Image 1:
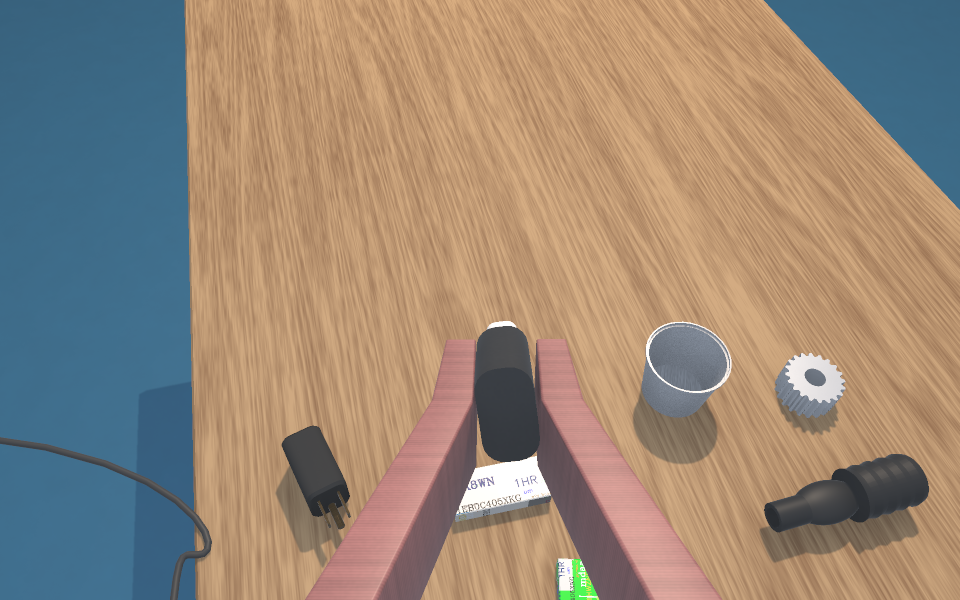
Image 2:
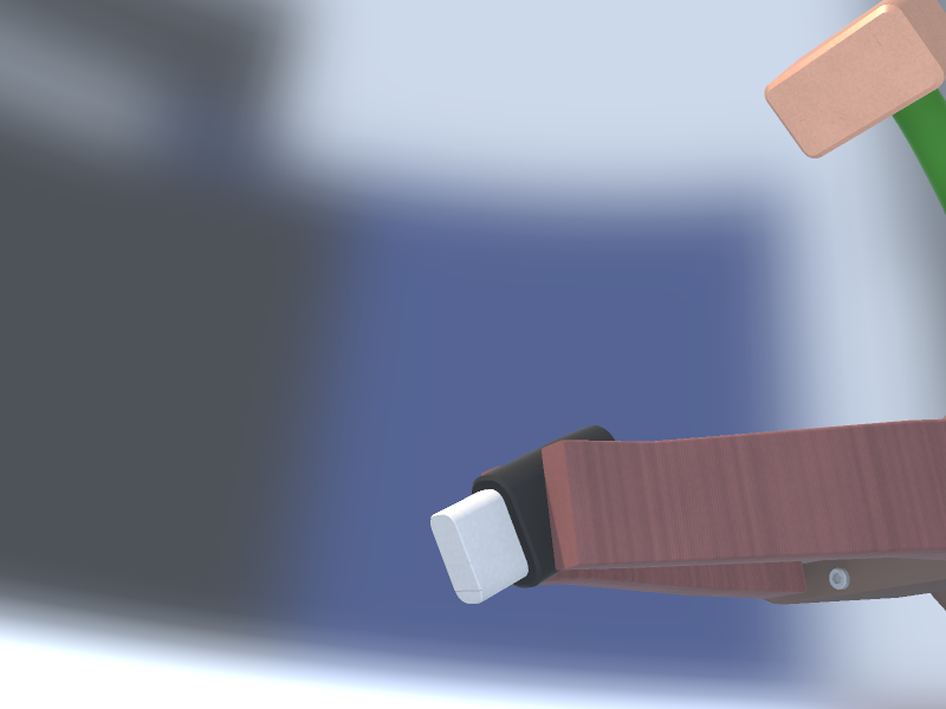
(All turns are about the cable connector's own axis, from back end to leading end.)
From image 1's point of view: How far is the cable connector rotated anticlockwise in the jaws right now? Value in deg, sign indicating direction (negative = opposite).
+7.1

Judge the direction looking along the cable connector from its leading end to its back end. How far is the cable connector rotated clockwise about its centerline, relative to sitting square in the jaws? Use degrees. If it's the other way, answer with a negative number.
+7.1

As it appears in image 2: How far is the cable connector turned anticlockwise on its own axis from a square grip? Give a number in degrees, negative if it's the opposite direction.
-7.1
